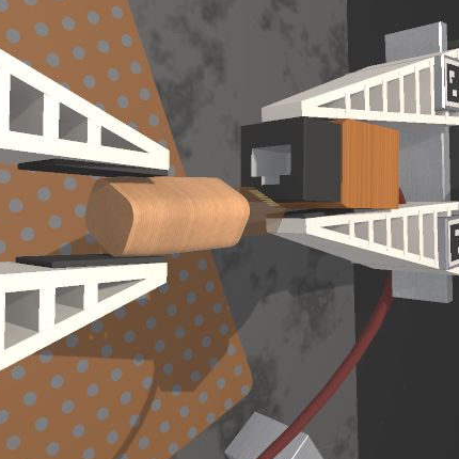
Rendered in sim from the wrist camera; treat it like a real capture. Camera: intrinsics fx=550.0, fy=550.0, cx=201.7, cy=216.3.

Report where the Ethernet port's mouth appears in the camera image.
[270, 161]
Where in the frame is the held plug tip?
[264, 209]
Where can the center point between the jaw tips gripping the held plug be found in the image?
[146, 216]
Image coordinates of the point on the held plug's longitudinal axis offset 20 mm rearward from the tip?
[207, 212]
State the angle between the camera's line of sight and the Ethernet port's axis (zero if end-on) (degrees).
39
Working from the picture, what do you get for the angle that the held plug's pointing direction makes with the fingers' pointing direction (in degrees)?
3
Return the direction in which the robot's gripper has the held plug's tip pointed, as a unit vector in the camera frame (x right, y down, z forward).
[0.71, -0.04, 0.70]
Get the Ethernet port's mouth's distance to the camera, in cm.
13.9 cm
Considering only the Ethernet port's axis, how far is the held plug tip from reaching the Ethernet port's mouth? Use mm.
2.3 mm
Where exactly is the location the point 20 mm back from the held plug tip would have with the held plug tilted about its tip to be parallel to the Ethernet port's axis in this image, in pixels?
[207, 208]
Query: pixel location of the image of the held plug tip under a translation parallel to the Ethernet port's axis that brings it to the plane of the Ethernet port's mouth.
[270, 209]
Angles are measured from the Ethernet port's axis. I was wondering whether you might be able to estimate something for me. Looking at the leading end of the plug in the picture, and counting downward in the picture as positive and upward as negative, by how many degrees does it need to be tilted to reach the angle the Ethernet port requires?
+2°
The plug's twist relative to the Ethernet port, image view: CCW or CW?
CW
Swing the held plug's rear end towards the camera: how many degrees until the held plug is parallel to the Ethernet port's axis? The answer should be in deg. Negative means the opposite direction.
0
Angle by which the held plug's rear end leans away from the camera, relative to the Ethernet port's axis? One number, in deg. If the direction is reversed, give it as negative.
0
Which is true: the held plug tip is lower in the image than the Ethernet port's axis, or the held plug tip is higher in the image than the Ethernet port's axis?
lower
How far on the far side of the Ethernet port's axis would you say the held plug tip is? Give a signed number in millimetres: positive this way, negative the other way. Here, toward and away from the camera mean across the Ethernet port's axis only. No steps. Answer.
-1.2
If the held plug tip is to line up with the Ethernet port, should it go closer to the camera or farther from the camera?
farther
